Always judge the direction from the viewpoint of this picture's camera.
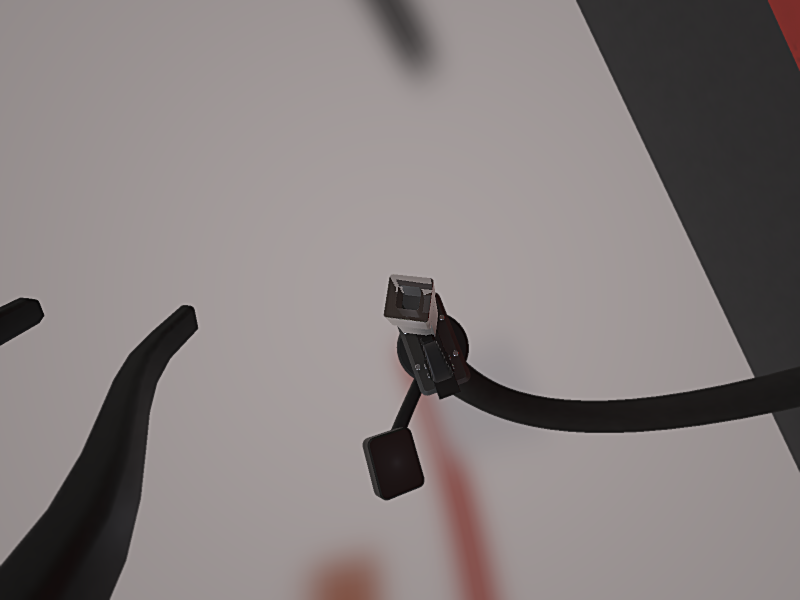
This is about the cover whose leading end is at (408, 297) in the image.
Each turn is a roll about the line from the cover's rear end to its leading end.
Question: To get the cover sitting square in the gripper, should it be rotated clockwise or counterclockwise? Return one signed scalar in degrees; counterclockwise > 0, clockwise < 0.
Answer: 28
